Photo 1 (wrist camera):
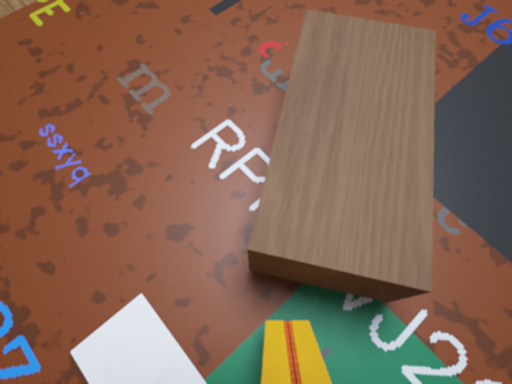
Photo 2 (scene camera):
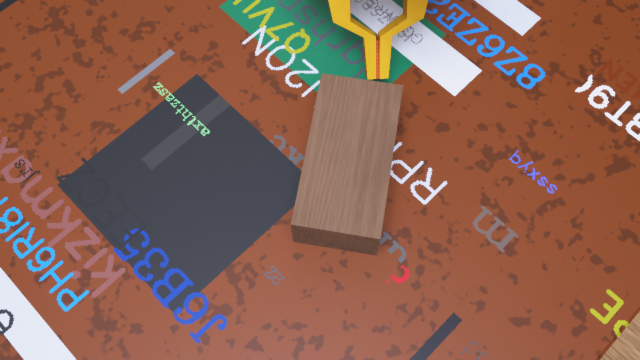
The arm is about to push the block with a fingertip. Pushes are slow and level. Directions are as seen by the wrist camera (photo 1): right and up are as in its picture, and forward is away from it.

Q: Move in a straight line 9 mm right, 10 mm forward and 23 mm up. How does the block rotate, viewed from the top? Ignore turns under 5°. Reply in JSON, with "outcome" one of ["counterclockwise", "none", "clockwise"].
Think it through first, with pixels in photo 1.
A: The push goes from (286, 337) to (311, 253).
In photo 1, it goes mostly up.
The center of mass is at (344, 146). Projected to the push's height, it's at (339, 158).
The push's line passes through the center of mass.
Pushing up, through the center of mass, slides it with almost no turn.
Answer: {"outcome": "none"}
